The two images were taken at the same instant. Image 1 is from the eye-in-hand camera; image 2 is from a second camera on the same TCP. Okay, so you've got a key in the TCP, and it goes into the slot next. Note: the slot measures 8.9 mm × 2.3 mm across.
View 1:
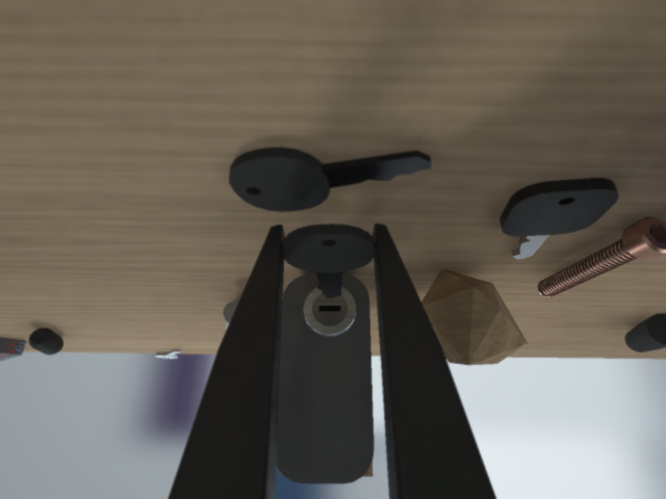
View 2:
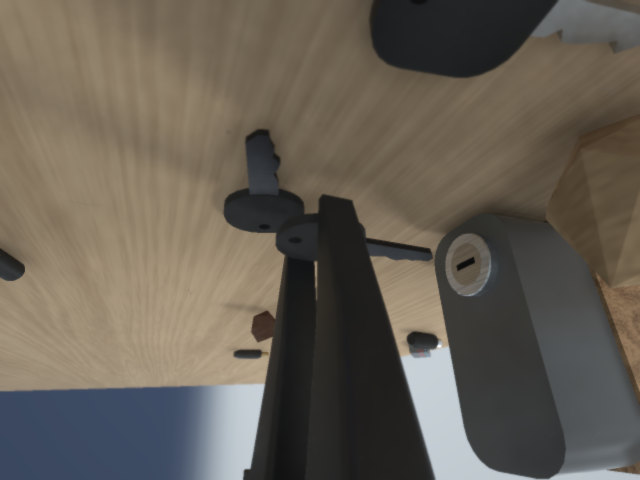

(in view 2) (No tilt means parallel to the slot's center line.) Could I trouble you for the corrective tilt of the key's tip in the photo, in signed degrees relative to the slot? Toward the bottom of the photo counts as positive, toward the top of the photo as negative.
-3°
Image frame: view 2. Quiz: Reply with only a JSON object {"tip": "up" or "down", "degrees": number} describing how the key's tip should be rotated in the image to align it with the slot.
{"tip": "up", "degrees": 3}
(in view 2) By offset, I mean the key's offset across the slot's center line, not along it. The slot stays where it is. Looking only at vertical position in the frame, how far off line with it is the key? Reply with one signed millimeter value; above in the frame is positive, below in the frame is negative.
+1.0 mm
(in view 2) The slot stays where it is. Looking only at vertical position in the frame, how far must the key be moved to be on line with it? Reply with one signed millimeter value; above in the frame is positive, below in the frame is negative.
-1.0 mm
